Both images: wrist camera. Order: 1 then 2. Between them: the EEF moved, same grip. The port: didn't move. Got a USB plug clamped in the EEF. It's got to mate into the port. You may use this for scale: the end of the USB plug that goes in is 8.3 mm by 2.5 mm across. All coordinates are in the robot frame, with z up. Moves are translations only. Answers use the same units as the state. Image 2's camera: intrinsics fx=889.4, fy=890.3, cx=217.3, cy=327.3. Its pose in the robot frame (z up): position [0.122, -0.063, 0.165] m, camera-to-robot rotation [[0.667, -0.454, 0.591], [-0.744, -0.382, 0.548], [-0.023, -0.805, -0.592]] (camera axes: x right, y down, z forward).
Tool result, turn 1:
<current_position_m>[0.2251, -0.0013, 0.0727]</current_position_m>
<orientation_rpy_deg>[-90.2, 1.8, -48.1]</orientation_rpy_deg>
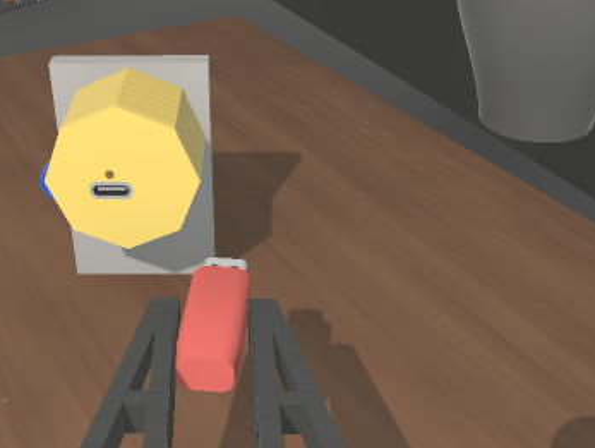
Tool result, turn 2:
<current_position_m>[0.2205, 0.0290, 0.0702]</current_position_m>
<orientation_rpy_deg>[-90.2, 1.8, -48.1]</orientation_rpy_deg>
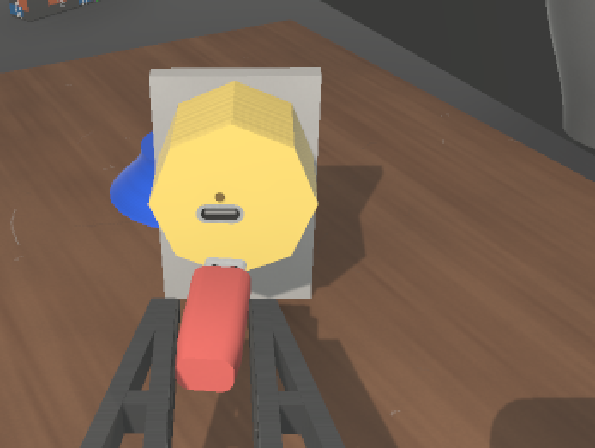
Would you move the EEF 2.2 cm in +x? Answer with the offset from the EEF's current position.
[0.0220, 0.0000, 0.0000]
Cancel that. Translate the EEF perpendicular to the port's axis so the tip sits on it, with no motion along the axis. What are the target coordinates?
[0.2192, 0.0306, 0.0689]
